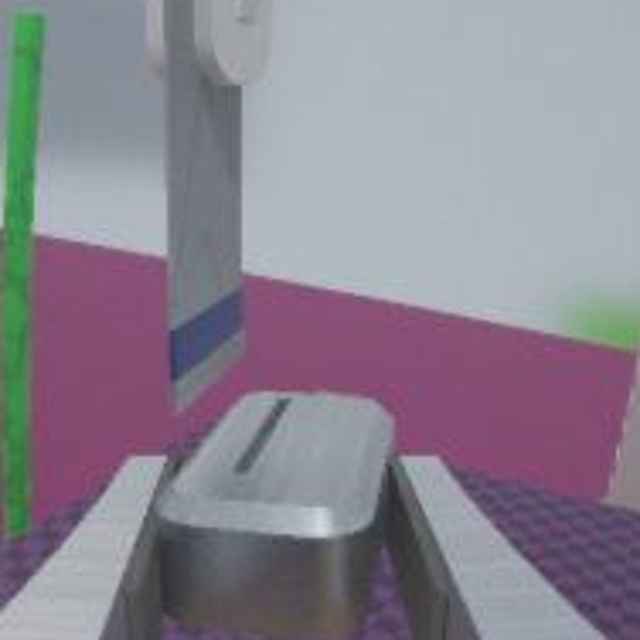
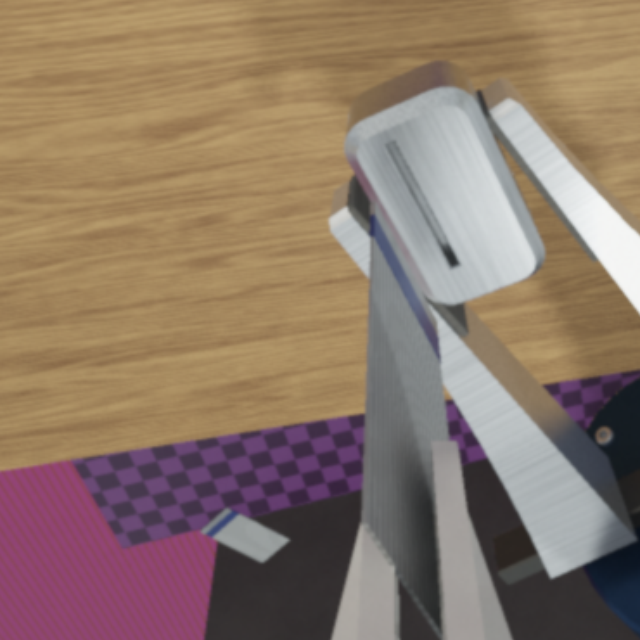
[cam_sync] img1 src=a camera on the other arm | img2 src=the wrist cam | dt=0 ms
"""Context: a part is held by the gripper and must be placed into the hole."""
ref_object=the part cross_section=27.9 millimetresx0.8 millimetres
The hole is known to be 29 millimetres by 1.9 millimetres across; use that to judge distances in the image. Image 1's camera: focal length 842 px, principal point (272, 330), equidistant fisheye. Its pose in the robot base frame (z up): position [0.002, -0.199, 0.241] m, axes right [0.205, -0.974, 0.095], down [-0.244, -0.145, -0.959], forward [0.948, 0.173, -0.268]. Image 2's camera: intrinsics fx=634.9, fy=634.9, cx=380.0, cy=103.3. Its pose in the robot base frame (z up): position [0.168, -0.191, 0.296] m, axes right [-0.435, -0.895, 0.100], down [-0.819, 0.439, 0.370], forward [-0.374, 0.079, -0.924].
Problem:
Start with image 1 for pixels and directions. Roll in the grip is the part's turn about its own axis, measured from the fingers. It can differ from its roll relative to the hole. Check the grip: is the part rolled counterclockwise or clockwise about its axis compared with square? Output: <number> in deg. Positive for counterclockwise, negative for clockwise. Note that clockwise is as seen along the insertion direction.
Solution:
21
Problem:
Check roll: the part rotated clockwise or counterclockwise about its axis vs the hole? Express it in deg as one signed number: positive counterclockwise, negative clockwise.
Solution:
-2
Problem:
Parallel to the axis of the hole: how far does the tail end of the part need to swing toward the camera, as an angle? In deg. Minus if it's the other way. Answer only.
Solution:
0
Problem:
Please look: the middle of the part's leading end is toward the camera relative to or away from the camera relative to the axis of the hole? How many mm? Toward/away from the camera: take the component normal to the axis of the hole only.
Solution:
Toward, 3 mm
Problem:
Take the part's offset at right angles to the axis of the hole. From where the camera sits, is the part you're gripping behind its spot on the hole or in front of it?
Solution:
In front
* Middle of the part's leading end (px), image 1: (212, 380)
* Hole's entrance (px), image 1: (264, 430)
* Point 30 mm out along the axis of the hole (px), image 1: (262, 207)
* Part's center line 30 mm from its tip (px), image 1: (208, 146)
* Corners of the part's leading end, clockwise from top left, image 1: (172, 413), (238, 354), (243, 354), (179, 413)
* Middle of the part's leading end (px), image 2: (405, 264)
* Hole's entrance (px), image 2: (423, 208)
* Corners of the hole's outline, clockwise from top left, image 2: (384, 146), (394, 142), (459, 265), (450, 268)
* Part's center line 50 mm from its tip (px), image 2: (421, 572)
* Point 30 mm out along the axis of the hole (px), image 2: (436, 327)
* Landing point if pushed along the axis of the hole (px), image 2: (404, 237)
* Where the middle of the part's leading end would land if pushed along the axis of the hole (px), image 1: (213, 438)
